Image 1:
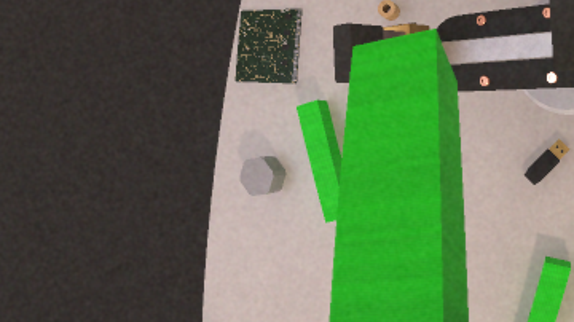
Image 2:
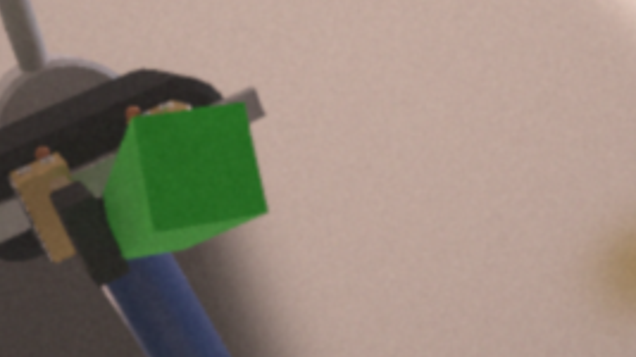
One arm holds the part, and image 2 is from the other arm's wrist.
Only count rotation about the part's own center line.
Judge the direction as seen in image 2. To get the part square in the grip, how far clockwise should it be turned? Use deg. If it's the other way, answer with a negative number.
-17
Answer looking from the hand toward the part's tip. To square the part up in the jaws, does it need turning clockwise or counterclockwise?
clockwise
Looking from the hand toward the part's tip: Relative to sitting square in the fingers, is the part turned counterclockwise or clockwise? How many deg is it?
counterclockwise, 17°
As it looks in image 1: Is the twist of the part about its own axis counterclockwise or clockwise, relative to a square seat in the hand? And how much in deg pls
counterclockwise, 17°
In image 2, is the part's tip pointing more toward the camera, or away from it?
toward
